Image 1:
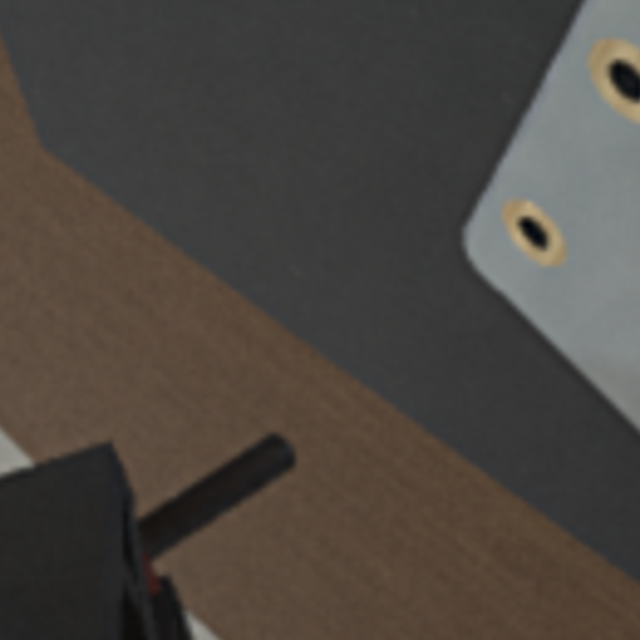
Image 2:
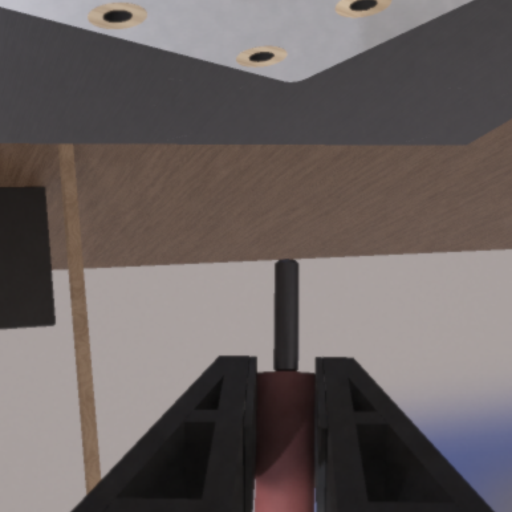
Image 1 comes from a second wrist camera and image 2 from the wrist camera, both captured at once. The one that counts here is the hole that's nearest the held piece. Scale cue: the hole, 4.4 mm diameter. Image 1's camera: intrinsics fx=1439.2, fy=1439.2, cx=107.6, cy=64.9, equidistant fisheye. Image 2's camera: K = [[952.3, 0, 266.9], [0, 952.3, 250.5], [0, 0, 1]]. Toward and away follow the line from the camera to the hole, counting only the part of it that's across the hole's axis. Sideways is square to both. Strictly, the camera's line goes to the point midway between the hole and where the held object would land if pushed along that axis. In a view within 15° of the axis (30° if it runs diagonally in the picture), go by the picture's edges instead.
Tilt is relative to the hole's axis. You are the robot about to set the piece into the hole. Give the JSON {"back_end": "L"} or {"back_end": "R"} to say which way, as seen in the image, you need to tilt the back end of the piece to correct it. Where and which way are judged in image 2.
{"back_end": "R"}

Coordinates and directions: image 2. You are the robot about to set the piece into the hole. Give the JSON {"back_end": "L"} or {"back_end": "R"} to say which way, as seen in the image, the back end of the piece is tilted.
{"back_end": "L"}

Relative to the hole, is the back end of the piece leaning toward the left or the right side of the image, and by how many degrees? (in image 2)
Toward the left side, 8 degrees
